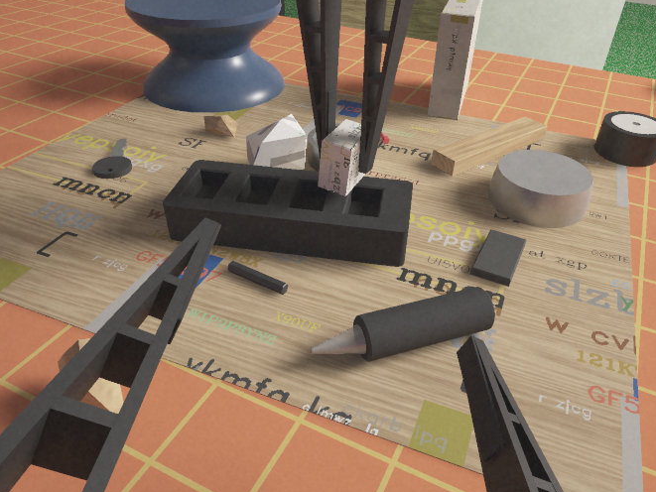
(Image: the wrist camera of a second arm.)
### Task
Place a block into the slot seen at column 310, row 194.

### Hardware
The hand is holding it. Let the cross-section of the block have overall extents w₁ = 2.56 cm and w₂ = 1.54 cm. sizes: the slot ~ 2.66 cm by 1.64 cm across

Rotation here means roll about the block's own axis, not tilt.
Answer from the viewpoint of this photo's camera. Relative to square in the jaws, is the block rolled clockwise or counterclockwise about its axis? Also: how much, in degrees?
3° counterclockwise
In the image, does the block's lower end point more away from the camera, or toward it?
away
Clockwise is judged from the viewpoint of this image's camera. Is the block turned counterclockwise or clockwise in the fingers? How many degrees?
3° counterclockwise
